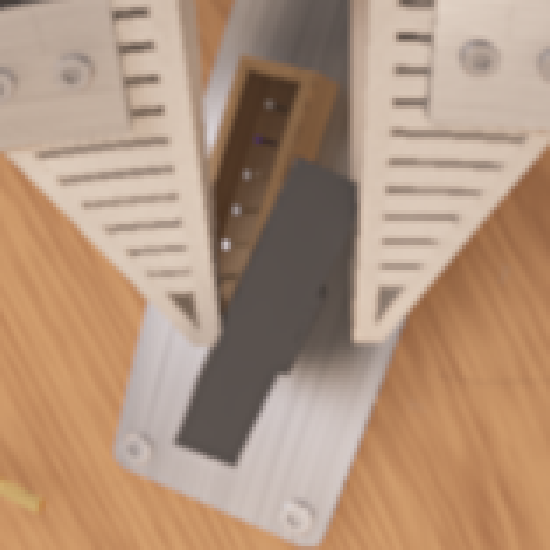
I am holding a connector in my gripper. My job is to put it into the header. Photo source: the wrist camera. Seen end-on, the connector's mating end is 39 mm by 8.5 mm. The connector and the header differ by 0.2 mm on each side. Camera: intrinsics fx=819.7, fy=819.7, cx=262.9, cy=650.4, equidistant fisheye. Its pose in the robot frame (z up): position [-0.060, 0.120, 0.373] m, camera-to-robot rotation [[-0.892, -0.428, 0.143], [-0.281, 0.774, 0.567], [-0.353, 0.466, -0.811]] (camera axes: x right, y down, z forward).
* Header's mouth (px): (238, 192)
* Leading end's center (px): (268, 281)
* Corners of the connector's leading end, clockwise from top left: (295, 155), (348, 179), (243, 400), (194, 381)
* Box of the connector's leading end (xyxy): [194, 155, 348, 400]
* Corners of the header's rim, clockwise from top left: (247, 68), (301, 81), (229, 316), (180, 299)
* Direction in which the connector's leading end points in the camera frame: [0.02, -0.60, 0.80]
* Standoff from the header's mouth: 3.2 mm
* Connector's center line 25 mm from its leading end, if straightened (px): (197, 295)
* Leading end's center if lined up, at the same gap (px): (229, 191)
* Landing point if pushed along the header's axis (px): (275, 280)
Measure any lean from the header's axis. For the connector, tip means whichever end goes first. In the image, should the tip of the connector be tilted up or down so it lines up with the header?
down
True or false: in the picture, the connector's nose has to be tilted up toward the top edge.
False
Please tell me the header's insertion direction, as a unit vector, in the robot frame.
[0.00, 0.00, -1.00]
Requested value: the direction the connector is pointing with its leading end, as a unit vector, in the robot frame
[0.35, -0.01, -0.94]
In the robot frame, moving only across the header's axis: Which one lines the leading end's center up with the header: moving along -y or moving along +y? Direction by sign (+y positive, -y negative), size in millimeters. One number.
-11.6
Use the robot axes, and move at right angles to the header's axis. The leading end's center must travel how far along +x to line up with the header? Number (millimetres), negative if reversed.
10.1
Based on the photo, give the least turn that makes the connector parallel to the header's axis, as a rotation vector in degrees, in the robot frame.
[1, 21, 0]
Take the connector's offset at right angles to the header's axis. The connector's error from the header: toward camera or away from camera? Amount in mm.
Toward camera, 5.5 mm.
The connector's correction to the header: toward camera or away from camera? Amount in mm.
Away from camera, 5.5 mm.
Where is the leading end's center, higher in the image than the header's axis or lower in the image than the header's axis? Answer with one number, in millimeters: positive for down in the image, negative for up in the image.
14.4
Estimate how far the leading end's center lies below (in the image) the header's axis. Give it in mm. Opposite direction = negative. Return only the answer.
14.4
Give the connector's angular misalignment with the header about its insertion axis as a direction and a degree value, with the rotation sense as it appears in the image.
clockwise 7.3 deg
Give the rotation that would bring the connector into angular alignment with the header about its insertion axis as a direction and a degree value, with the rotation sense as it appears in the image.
anticlockwise 7.3 deg
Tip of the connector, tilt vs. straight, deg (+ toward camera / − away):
-19.3°
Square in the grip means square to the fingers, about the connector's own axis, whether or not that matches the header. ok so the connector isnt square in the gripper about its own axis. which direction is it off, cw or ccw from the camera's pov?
cw
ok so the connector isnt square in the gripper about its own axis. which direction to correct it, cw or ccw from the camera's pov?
ccw
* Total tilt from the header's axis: 20.8°
